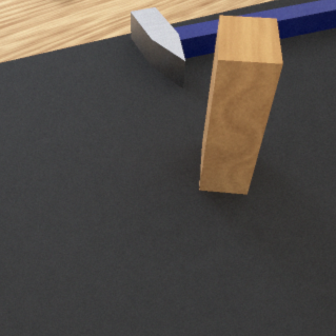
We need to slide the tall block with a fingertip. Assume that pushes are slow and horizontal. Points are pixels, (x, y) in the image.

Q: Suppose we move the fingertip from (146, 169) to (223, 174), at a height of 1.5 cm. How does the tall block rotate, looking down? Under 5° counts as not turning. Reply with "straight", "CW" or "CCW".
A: CCW
